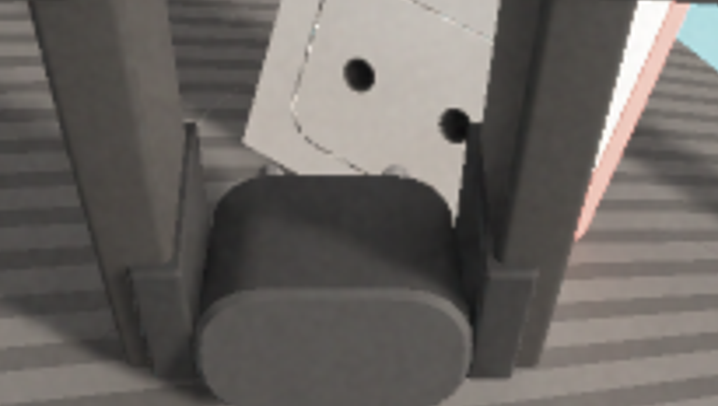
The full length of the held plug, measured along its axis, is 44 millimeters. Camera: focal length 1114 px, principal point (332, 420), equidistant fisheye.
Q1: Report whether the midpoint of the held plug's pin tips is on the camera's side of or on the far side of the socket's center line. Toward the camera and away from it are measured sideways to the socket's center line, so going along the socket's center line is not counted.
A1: far side

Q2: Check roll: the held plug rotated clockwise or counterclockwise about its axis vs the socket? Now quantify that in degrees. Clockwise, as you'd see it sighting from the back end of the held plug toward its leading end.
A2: 15° counterclockwise

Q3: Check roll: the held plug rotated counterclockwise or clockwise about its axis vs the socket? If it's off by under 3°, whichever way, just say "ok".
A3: counterclockwise

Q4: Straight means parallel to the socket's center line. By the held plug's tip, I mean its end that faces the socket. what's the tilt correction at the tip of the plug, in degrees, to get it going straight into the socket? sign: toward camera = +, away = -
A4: +21°

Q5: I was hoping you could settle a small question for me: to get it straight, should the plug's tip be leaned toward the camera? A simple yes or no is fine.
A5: Yes

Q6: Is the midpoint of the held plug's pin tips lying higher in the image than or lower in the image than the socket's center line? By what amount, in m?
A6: 0.005 m lower

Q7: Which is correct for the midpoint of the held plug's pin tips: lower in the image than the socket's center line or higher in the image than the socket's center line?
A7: lower

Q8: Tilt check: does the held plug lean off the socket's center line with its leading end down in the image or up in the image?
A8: up

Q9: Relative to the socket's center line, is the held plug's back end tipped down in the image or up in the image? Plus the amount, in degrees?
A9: 26° down

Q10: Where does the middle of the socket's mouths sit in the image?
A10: (406, 99)

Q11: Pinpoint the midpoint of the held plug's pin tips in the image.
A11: (332, 175)

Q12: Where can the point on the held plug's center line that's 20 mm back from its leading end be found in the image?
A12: (332, 248)

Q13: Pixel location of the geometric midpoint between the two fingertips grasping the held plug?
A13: (332, 303)

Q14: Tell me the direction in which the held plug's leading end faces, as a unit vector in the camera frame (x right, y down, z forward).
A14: [0.00, -0.68, 0.73]

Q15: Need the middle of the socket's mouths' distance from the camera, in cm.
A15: 18.5 cm

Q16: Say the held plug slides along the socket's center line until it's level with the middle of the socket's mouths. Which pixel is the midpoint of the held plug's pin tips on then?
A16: (398, 139)
